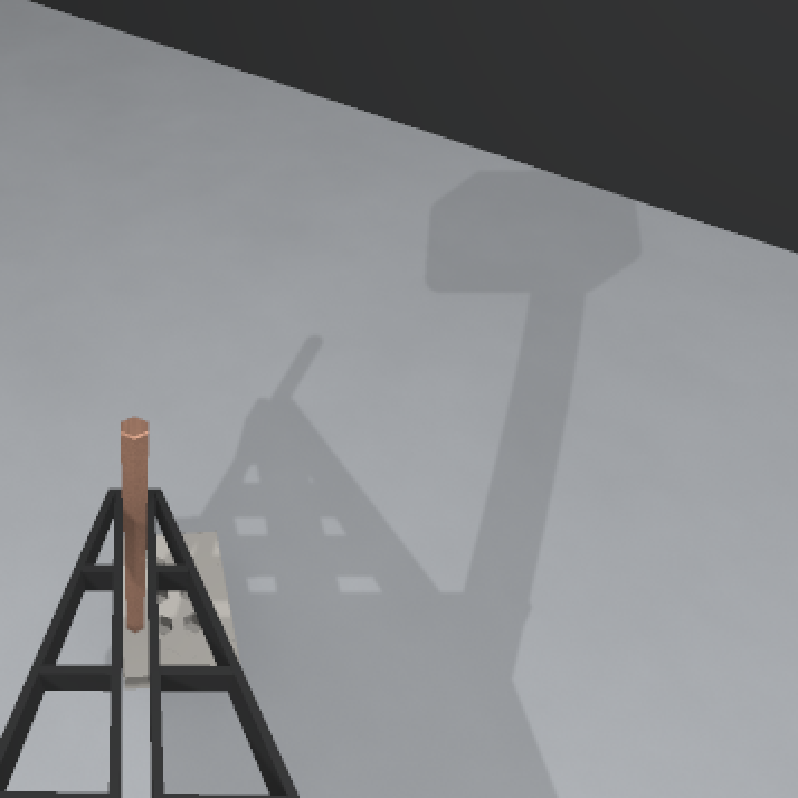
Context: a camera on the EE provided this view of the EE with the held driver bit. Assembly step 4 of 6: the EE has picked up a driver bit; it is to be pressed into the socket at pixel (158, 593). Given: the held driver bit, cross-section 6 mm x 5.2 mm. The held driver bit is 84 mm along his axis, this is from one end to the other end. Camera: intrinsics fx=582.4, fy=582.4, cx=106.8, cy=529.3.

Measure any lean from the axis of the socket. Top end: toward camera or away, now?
away

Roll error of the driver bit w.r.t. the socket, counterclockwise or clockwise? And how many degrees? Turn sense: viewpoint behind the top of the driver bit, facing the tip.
Unclear from this view: somewhere between 19.0° clockwise and 12.0° counterclockwise. I'd look again from closer, or from another side.

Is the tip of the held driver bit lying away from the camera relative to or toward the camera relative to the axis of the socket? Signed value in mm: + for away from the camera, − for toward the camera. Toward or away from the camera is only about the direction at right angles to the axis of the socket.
-11
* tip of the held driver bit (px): (135, 624)
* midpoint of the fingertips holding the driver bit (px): (134, 498)
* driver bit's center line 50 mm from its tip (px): (134, 530)
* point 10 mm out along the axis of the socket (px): (160, 578)
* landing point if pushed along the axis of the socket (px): (135, 625)
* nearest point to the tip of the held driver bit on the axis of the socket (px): (158, 593)
